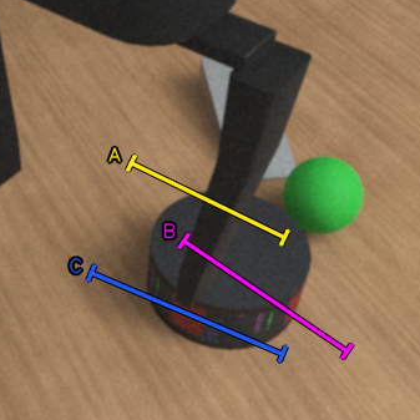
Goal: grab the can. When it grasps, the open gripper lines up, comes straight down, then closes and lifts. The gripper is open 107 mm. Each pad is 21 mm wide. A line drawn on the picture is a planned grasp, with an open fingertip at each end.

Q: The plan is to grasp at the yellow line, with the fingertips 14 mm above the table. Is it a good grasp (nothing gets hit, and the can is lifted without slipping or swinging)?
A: No.
